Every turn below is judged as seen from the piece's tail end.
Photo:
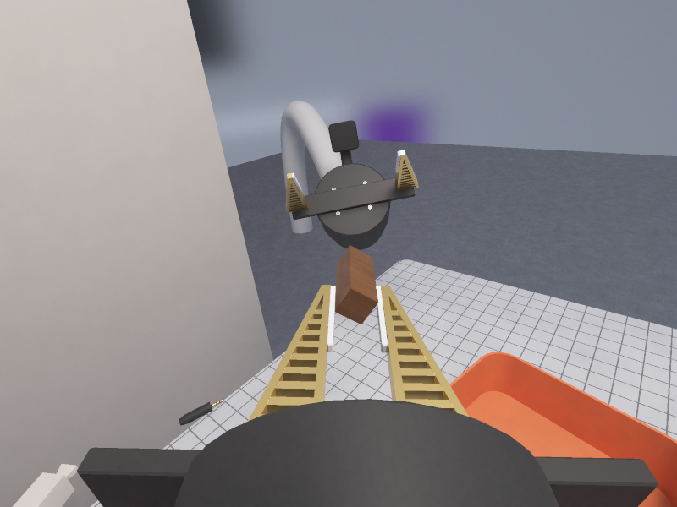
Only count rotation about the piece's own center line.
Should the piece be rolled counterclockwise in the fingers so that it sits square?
yes
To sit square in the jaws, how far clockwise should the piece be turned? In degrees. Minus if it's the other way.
-30
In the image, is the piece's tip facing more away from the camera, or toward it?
away
